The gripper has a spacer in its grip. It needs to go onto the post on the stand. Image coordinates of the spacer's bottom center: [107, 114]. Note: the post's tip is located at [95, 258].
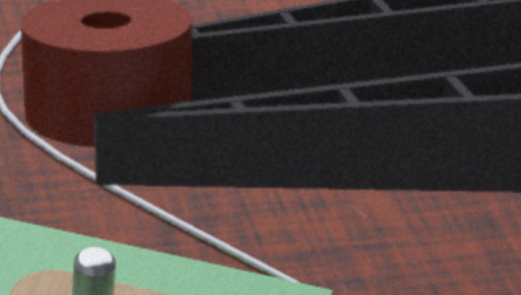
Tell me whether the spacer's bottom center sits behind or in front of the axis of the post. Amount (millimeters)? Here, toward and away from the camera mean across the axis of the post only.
0.7 mm in front
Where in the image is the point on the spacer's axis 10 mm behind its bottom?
[106, 67]
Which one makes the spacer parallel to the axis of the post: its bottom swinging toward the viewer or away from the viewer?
away
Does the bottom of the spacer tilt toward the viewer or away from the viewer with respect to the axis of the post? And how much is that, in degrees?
12.6 degrees toward
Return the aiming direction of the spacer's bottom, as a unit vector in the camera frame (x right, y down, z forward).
[0.03, 0.88, 0.47]
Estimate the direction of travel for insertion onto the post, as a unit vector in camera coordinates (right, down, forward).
[-0.05, 0.76, 0.65]
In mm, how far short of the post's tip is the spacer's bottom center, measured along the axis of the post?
38.5 mm
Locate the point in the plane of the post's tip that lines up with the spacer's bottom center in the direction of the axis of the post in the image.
[96, 260]
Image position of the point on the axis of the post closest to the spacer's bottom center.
[106, 112]
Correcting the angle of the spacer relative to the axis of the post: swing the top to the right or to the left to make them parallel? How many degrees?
5.1 degrees right
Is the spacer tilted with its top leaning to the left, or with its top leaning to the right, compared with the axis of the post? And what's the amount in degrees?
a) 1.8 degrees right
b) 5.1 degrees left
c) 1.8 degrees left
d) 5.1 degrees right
b
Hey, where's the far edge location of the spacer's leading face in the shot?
[111, 83]
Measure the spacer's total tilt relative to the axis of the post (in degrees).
13.6
